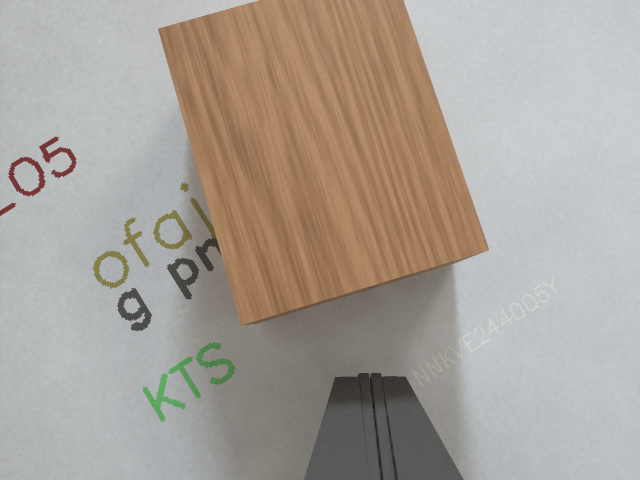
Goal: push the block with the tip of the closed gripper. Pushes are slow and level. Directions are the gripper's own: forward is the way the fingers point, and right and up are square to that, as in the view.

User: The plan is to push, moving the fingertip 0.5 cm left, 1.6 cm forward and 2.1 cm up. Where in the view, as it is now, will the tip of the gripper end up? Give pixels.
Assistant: (340, 266)

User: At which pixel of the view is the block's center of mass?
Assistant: (319, 157)

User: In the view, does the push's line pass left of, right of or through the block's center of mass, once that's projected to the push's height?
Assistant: Through it

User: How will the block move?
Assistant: It slides along with almost no turn.
